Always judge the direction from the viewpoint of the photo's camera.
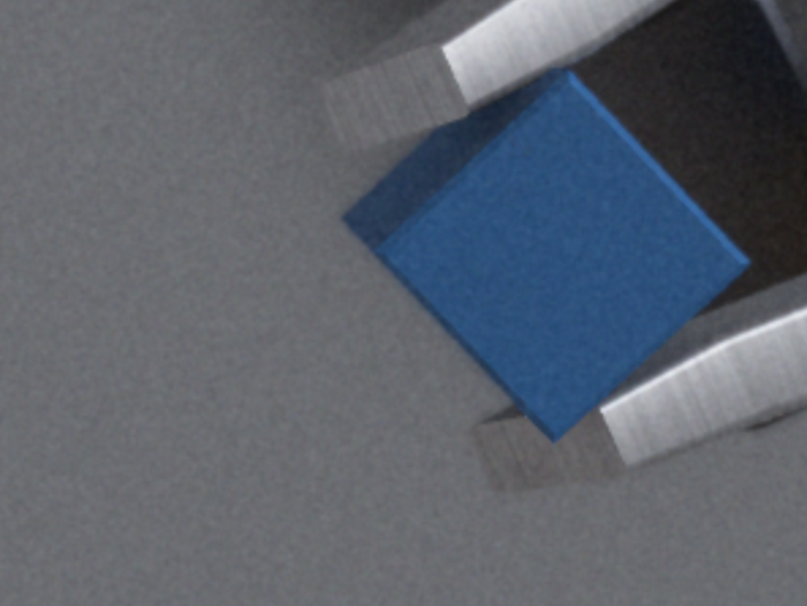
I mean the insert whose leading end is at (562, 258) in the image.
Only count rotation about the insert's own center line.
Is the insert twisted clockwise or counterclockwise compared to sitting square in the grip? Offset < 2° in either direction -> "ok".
counterclockwise
